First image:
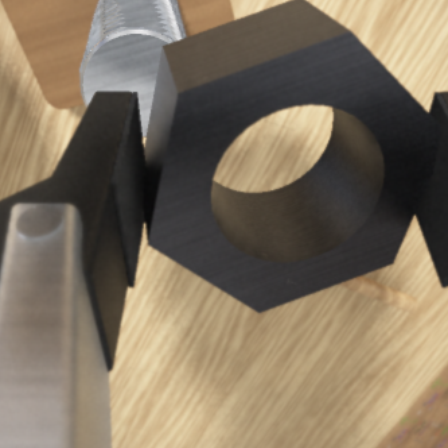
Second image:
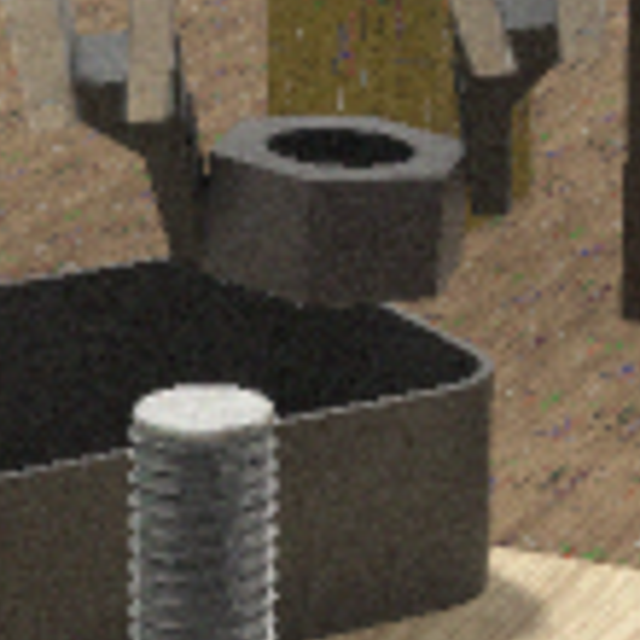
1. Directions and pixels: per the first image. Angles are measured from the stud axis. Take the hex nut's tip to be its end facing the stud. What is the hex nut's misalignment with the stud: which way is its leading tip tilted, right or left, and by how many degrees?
Left, 3 degrees
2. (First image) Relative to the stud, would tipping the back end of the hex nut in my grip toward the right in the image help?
No
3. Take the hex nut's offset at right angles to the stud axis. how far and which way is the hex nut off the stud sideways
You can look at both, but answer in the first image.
21 mm right
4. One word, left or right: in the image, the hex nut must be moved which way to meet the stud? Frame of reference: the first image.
left
